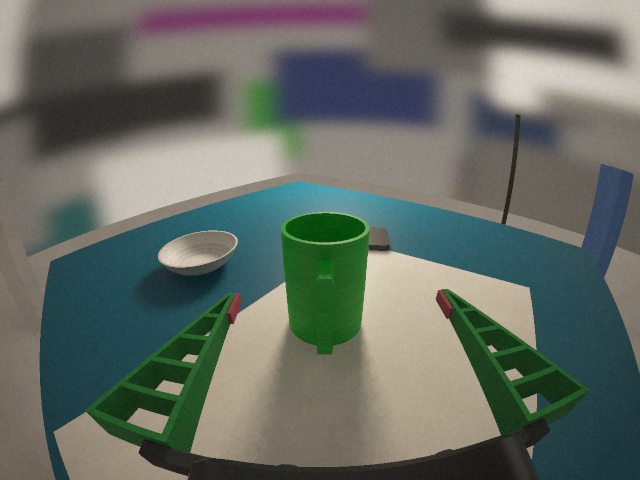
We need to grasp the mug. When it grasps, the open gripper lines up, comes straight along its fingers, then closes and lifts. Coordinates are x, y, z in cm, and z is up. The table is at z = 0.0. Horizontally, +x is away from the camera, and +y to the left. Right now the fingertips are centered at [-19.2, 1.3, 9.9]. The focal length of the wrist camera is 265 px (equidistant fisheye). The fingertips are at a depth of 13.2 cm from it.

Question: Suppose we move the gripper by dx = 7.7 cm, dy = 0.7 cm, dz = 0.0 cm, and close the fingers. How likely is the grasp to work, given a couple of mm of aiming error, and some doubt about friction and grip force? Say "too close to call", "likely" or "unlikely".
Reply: too close to call

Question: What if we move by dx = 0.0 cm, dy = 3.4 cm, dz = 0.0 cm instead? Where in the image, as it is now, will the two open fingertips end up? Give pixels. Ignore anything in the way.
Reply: [184, 295] and [375, 298]

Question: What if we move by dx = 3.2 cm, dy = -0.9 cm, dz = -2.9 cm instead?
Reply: [271, 304] and [422, 301]

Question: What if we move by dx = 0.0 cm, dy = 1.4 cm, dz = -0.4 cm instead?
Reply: [218, 303] and [411, 302]

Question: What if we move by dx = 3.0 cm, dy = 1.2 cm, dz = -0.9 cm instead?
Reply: [236, 281] and [399, 280]
